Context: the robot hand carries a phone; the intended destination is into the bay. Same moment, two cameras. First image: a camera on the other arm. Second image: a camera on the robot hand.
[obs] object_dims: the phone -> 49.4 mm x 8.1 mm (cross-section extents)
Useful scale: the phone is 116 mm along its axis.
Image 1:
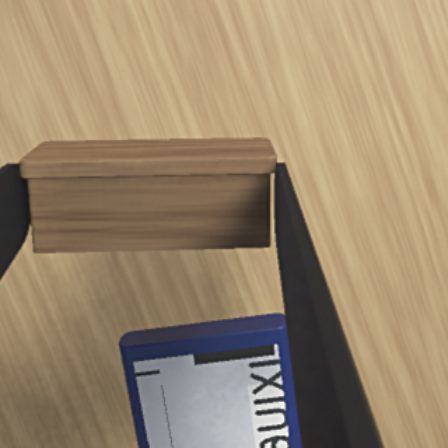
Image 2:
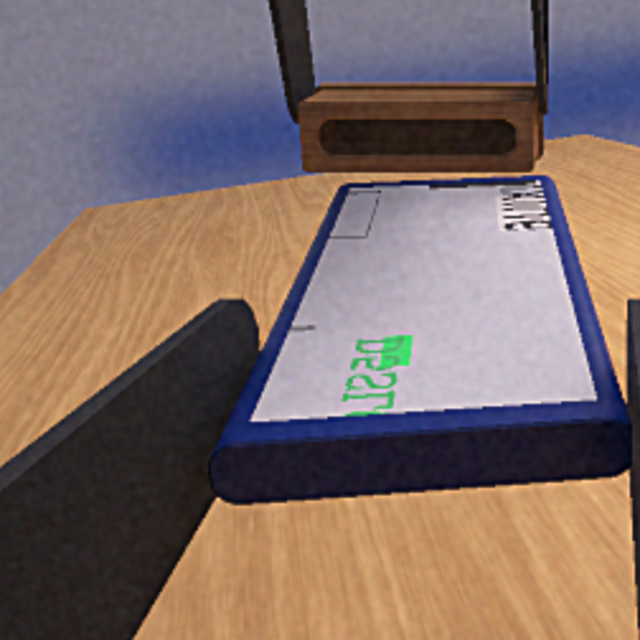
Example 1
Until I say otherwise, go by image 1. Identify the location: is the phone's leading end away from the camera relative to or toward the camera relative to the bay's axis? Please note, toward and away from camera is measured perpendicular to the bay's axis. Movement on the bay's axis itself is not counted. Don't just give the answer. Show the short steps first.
Image 1: tip at [203, 329], bay at [155, 236]
Image 2: tip at [447, 196], bay at [416, 137]
Let g be the gap along the axis, d the offset away from image 1's camera, and s the offset to the right in image 1
s ≈ 12.4 mm
In image 1 it looks 27.2 mm out along the axis: 0.92 g - 0.39 d + 0.02 s = 27.2
In image 2 it looks 5.7 mm out along the axis: 0.26 g + 0.77 d - 0.59 s = 5.7
Solving: g = 31.9 mm, d = 6.1 mm
Final answer: Away

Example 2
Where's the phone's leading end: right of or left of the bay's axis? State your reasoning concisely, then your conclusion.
Tip at [203, 329], bay at [155, 236]
Gap along the axis ≈ 32.0 mm
Pushed straight in, it lands at [201, 225]
Its miss has a component of 45.7 px right
Scale that way ≈ 3.69 px/mm
Offset = 45.7 / 3.69 = 12.4 mm
Final answer: Right

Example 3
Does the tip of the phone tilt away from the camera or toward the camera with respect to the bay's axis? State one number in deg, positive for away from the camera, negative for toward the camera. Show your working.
Tip at [203, 329]
30 mm back along its center line: [216, 417]
If it were straight, that would be at [205, 419]
The difference has a component of 0.6 px away from the camera
At about 2.4 px/mm, that's 0.6 / 2.4 = 0.2 mm
Its back end leans asin(0.2 / 30) = 0° that way
Final answer: 0

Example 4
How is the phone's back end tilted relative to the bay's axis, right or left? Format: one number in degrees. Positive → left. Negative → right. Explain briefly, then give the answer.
Tip at [203, 329]
30 mm back along its center line: [216, 417]
If it were straight, that would be at [205, 419]
The difference has a component of 11.8 px right
At about 3.33 px/mm, that's 11.8 / 3.33 = 3.5 mm
Its back end leans asin(3.5 / 30) = 7° that way, so its tip points left
Final answer: -7

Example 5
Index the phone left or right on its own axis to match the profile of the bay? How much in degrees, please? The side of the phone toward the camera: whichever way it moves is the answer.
1° right

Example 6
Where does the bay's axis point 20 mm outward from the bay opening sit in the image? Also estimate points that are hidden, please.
[158, 304]

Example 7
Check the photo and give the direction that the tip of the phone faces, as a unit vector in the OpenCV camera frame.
[-0.12, -0.97, -0.21]

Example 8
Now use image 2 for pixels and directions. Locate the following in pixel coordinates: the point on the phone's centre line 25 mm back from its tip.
[444, 228]

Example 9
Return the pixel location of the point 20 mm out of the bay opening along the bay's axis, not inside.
[402, 154]

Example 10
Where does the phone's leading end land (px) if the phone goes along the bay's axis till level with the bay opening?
[464, 164]

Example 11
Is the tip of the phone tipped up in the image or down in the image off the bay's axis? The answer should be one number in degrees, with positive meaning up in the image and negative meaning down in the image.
1

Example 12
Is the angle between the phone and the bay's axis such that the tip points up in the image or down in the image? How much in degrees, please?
1° up

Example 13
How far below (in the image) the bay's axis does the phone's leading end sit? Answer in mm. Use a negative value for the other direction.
7.0
